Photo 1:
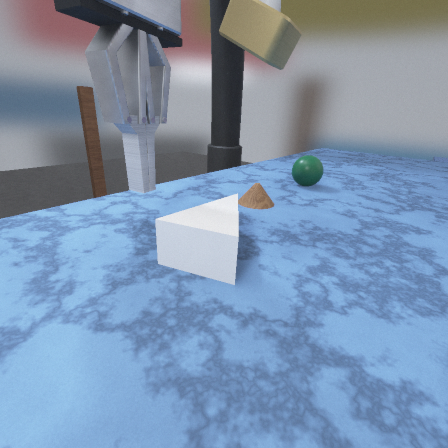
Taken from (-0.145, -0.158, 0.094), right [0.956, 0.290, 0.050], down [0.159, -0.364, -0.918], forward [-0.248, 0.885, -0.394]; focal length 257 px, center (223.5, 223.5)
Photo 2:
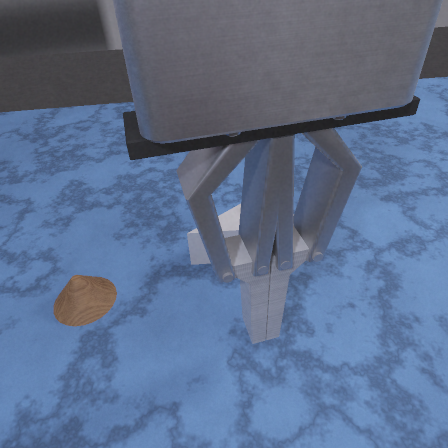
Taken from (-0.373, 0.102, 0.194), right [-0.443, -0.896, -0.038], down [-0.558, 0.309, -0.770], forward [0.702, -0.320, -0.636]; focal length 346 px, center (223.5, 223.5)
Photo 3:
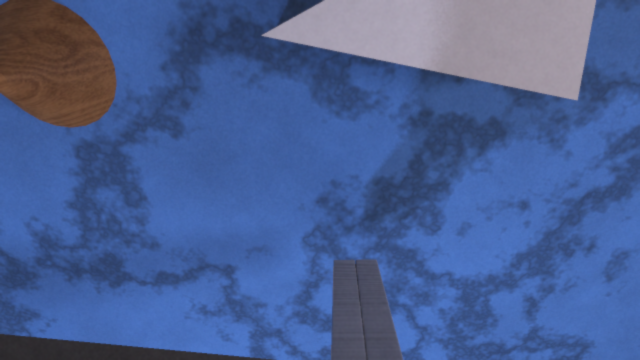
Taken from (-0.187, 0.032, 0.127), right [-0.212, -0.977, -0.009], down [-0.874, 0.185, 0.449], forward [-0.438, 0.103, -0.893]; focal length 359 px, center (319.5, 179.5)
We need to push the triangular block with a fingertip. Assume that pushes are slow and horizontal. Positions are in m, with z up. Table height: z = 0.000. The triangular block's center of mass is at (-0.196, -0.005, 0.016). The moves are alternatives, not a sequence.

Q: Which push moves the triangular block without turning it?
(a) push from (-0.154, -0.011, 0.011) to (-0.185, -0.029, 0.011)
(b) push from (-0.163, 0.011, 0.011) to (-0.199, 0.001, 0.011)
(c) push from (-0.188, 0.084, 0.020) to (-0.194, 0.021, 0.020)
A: (c)

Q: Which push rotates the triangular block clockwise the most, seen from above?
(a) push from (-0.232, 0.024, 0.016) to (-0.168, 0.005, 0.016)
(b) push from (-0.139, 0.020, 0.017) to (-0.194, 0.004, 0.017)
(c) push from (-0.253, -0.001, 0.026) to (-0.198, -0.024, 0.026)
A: (a)
